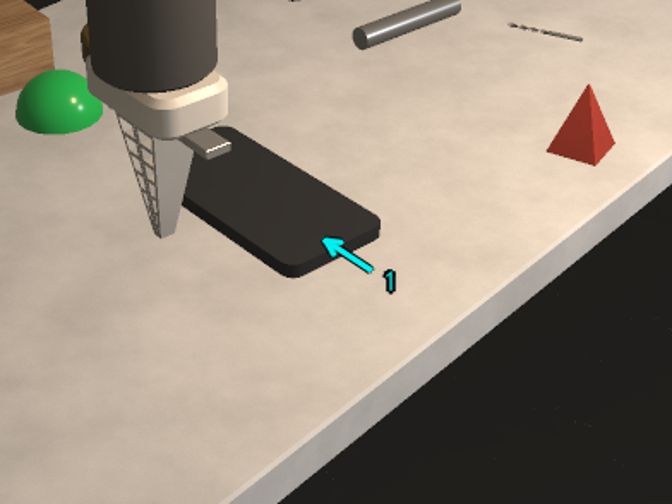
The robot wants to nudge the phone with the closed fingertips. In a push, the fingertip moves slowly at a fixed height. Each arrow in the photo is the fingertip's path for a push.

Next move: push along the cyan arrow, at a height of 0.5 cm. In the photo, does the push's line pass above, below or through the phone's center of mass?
Through it

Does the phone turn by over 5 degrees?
No
